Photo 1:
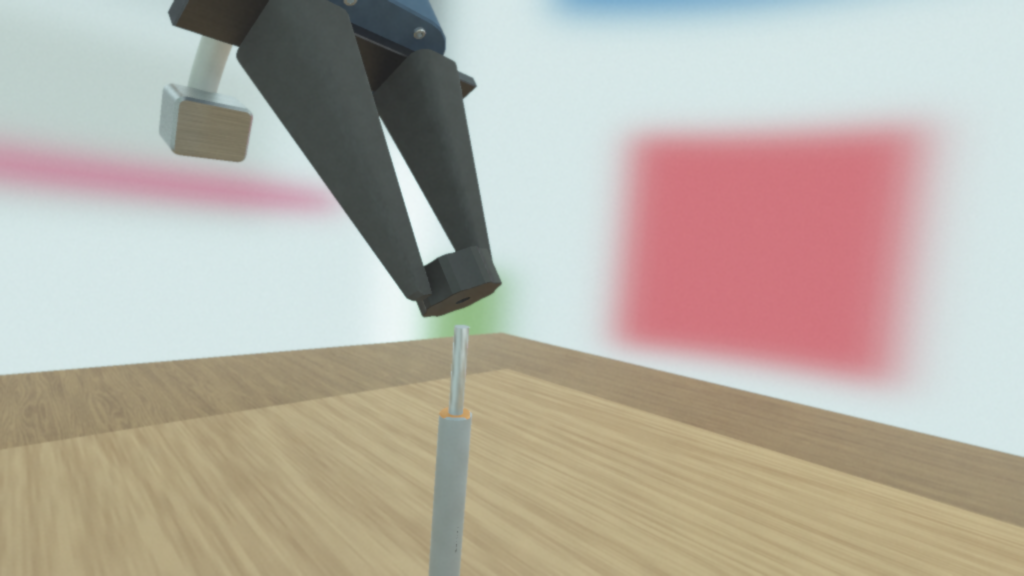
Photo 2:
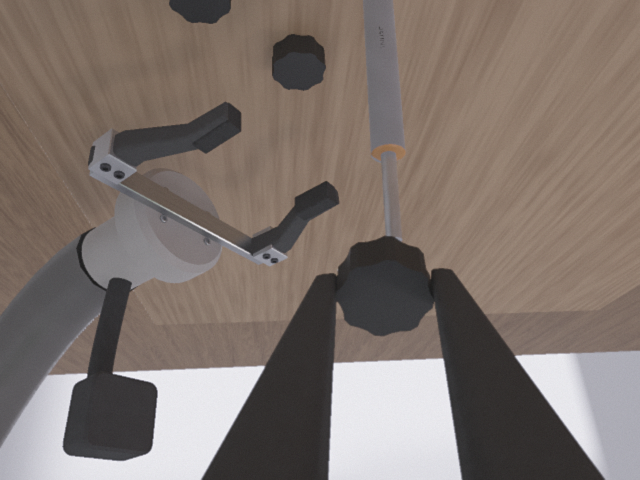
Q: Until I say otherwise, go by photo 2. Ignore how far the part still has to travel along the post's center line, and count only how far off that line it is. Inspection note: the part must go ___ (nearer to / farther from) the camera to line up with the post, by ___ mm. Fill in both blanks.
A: Nearer to, 2.9 mm
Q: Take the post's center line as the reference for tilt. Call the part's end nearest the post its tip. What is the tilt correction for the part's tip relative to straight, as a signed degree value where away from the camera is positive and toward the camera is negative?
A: -33.9°
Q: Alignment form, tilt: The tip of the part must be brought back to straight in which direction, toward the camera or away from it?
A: The tip must be brought back 33.9° toward the camera.
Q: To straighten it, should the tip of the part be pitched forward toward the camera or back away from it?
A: The tip should be pitched forward toward the camera.
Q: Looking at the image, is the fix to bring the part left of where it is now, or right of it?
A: The fix is to bring it right.
